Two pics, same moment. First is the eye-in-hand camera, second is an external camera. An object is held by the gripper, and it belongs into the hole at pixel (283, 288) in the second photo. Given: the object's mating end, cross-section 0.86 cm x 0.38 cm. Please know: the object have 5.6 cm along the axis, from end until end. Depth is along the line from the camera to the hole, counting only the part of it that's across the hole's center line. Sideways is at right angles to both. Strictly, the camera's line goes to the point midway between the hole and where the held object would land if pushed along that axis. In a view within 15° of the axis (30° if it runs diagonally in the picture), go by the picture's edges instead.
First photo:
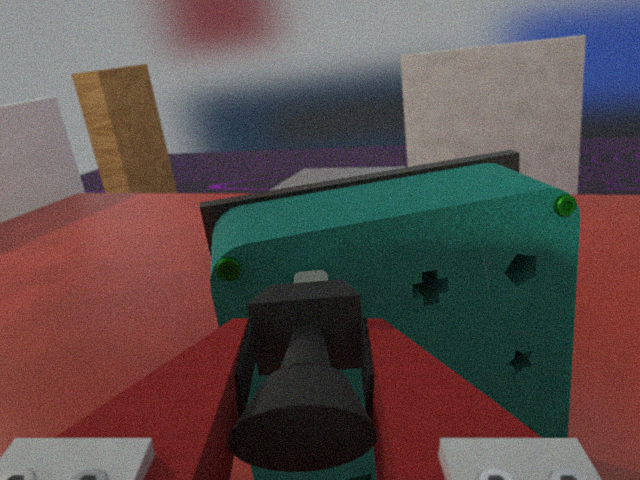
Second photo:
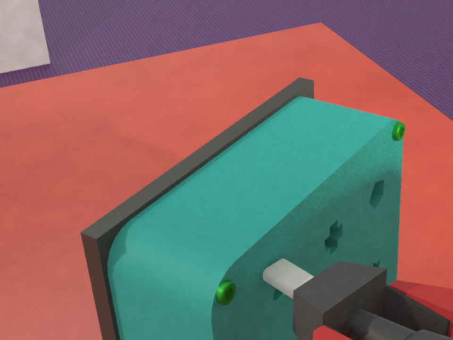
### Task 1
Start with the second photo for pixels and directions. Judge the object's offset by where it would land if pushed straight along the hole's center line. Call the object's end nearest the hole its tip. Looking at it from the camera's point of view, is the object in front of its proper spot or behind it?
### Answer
front
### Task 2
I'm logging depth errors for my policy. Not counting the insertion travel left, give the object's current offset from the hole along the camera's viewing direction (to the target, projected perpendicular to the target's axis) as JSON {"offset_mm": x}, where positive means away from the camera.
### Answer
{"offset_mm": -11.2}
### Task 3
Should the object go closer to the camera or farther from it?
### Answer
Farther
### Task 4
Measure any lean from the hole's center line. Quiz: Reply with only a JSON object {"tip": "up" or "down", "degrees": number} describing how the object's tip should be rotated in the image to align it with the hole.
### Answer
{"tip": "down", "degrees": 9}
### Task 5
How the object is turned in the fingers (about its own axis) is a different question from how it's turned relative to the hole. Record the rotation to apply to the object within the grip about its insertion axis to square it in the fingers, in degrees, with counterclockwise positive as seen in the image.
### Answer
-5°
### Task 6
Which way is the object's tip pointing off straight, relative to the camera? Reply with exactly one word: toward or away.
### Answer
away
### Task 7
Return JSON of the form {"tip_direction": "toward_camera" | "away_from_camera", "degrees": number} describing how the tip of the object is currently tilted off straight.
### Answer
{"tip_direction": "away_from_camera", "degrees": 7}
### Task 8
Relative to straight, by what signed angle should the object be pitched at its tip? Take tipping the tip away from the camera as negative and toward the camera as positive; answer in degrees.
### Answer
+7°
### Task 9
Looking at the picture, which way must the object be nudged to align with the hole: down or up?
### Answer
Down
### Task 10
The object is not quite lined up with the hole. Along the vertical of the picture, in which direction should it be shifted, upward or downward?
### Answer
Downward
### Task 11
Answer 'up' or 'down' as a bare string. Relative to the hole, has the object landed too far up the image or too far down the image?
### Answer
up
